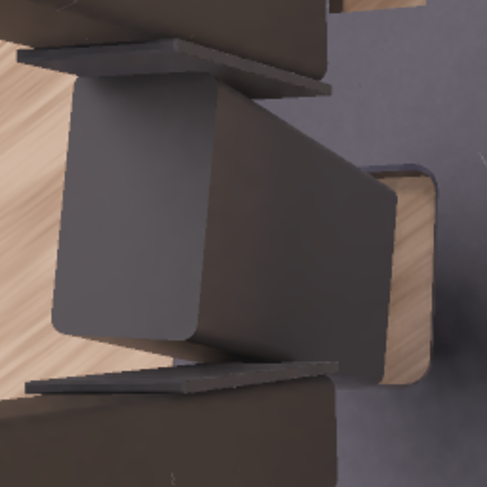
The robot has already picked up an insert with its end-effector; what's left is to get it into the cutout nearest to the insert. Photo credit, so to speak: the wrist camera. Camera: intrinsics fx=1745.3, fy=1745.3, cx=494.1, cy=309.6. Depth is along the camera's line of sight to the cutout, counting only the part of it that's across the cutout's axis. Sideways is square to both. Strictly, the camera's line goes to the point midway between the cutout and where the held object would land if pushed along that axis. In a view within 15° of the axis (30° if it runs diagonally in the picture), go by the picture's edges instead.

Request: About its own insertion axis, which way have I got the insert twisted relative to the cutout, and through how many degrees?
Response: Clockwise, through 3.2 degrees.
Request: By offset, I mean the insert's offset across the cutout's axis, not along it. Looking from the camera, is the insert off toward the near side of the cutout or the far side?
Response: Near side
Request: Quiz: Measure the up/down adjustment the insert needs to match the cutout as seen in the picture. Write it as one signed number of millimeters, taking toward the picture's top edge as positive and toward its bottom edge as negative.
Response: +2.0 mm
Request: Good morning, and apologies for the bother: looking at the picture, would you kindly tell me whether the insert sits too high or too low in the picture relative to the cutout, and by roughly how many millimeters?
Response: Too low, by 2.0 mm
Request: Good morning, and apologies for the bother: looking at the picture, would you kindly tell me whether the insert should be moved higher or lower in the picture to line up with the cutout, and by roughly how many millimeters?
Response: Higher, by 2.0 mm
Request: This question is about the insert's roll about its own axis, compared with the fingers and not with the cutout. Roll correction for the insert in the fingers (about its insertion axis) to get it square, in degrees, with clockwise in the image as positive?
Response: -3.8°
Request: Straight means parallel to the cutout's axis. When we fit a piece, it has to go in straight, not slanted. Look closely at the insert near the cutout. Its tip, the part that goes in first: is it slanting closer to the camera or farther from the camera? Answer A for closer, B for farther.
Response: B
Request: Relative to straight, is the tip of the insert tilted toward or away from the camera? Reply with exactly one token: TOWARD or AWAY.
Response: AWAY
